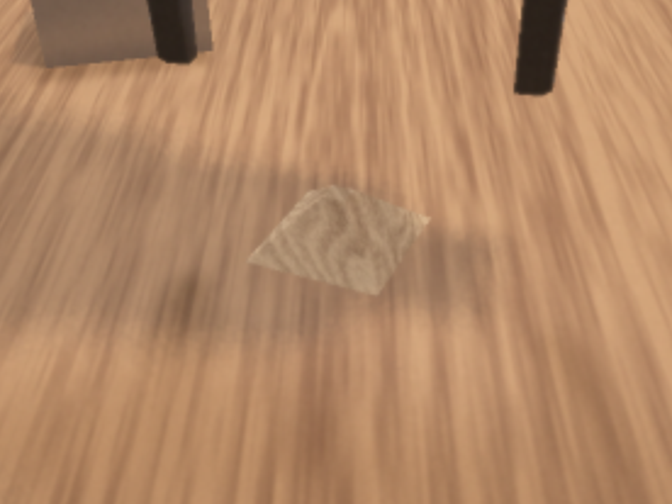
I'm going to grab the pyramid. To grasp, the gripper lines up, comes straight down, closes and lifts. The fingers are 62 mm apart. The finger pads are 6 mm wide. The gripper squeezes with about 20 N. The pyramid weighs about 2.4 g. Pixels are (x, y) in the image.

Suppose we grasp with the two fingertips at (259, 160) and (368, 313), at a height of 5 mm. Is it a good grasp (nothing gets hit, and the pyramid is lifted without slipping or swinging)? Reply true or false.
false
